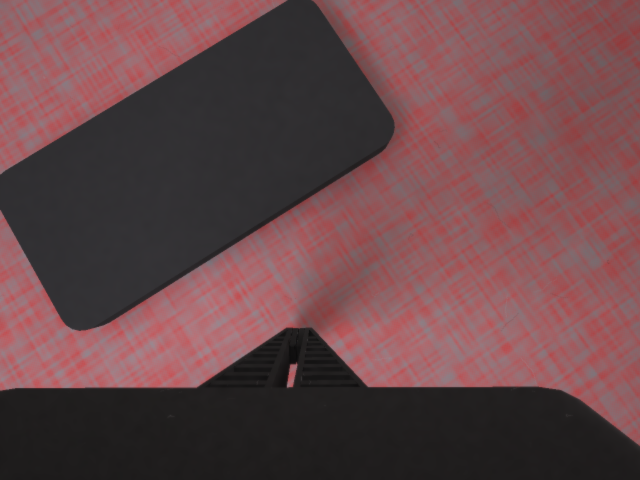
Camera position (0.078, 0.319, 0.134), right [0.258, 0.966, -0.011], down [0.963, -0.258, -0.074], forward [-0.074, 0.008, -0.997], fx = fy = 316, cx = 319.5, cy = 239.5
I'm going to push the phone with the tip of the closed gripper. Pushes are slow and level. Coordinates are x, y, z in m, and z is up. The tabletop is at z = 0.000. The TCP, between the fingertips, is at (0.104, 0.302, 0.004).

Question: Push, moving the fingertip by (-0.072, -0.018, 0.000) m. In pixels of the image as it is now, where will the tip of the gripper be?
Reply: (213, 178)

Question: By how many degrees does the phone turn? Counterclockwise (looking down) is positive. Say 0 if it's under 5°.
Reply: 0
